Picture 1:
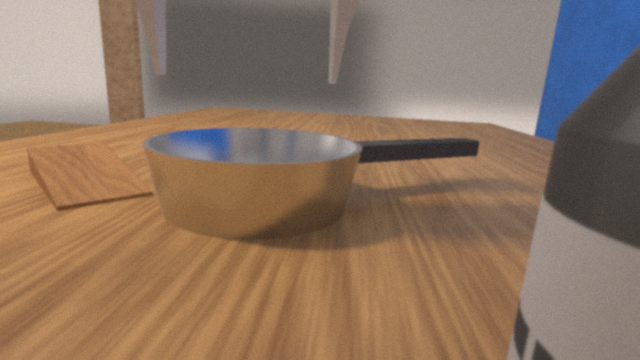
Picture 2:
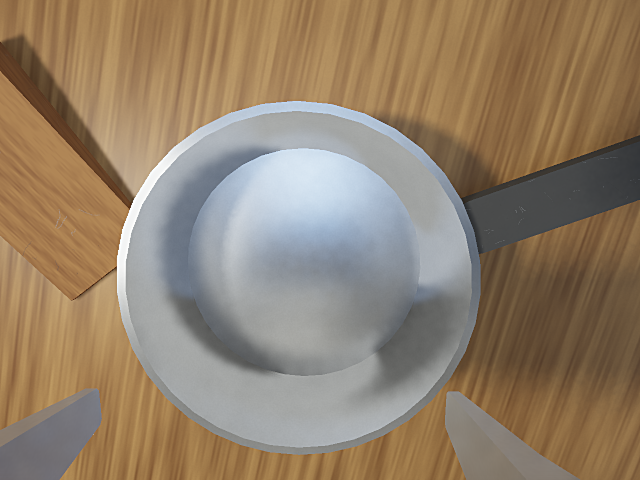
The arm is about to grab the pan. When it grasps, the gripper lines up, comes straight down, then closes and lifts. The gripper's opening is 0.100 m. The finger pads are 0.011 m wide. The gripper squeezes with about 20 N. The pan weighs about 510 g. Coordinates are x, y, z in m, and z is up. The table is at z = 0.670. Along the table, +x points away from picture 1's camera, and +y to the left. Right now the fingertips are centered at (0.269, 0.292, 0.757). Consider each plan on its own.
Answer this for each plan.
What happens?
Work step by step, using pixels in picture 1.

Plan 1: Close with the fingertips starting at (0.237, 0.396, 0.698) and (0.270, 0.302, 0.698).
Open fingertips: (53, 177) and (233, 171)
Their height above the table: 0.028 m
Way in: clear.
The fingers overlap it by 0.018 m from their tips.
Width at the pads: 0.010 m
Once gripped, the pads press on it about 10° from head-on.
Weight: about 510 g
Center of mass: (271, 180), 0.080 m horizontally from the middle of where it's gripped
That's more twist than the pads can resist.
Answer: It swings in the fingers, since they grip too far from its center of mass.

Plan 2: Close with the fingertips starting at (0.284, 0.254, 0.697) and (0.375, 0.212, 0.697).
Open fingertips: (307, 171) and (355, 150)
Their height above the table: 0.027 m
Way in: clear.
The fingers overlap it by 0.019 m from their tips.
Width at the pads: 0.017 m
Once gripped, the pads press on it about 30° from head-on.
Weight: about 510 g
Center of mass: (271, 180), 0.059 m horizontally from the middle of where it's gripped
That's more twist than the pads can resist.
Answer: It swings in the fingers, since they grip too far from its center of mass.
